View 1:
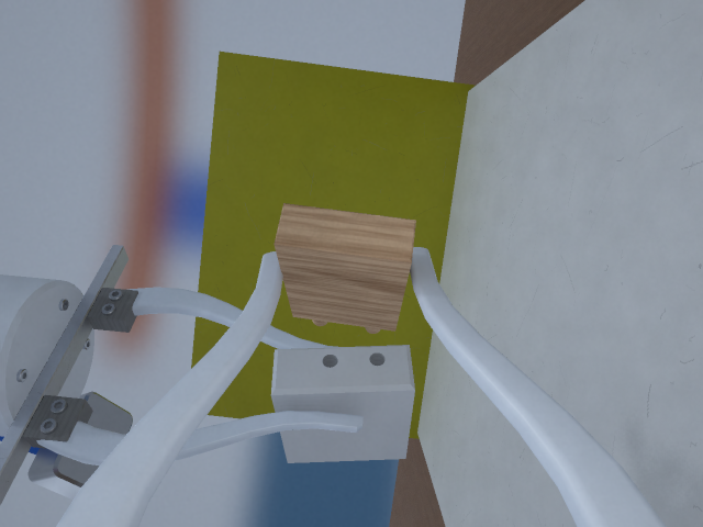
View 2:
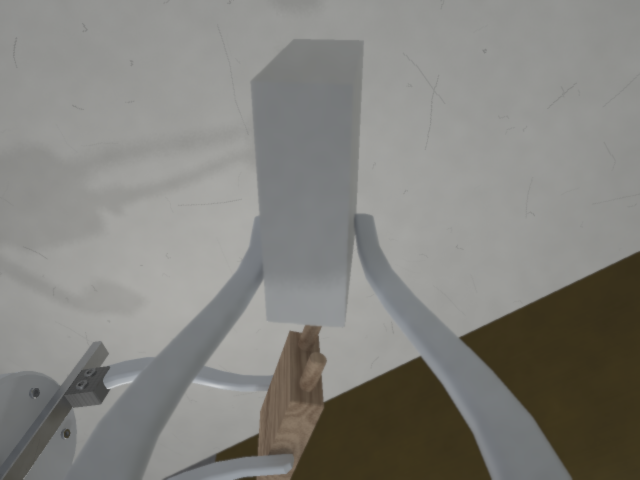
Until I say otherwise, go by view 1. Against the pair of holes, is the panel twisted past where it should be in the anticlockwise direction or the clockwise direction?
clockwise
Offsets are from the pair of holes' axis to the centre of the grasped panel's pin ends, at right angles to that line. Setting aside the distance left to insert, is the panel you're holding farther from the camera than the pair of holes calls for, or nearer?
Nearer
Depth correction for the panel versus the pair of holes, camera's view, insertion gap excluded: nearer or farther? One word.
farther
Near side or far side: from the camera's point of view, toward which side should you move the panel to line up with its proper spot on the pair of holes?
Far side
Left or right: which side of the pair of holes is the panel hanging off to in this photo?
left
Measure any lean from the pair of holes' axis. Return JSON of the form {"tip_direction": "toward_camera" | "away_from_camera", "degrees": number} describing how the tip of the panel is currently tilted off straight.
{"tip_direction": "away_from_camera", "degrees": 17}
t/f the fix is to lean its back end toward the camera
false
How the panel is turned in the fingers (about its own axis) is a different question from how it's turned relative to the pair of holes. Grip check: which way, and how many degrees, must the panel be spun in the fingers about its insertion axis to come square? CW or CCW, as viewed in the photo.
CCW 10°
